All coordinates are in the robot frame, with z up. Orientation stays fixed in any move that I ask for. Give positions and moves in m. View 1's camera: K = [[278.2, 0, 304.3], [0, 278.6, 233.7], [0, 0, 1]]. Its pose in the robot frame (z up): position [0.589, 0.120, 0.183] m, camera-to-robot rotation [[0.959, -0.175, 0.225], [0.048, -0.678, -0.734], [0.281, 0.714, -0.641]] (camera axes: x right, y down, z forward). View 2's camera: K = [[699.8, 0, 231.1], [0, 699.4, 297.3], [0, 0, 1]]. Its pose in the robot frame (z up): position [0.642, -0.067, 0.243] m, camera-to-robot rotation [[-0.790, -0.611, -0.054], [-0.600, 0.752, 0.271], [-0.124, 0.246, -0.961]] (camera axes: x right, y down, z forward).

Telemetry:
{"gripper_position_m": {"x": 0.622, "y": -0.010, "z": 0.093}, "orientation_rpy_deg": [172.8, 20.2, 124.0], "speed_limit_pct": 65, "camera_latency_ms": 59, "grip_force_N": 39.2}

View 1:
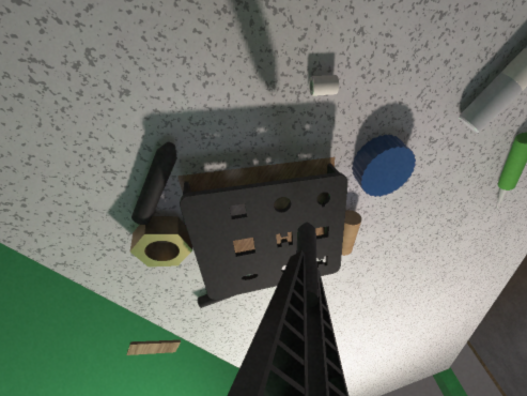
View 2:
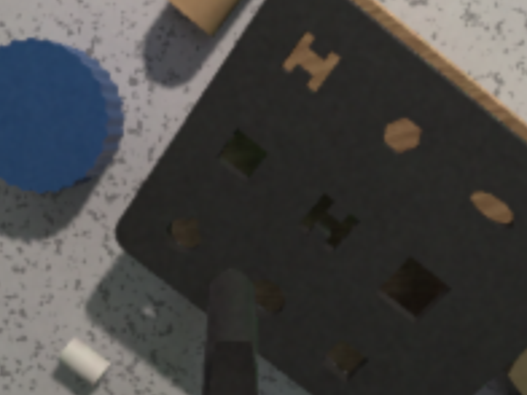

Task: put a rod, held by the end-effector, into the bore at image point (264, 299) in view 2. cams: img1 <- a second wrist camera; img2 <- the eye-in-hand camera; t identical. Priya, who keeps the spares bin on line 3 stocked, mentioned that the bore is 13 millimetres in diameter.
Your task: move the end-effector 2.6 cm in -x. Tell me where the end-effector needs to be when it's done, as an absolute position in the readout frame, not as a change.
{"x": 0.596, "y": -0.010, "z": 0.093}

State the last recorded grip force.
39.2 N

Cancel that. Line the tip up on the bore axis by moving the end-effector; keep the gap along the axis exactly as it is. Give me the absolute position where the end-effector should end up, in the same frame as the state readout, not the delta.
{"x": 0.609, "y": -0.002, "z": 0.091}
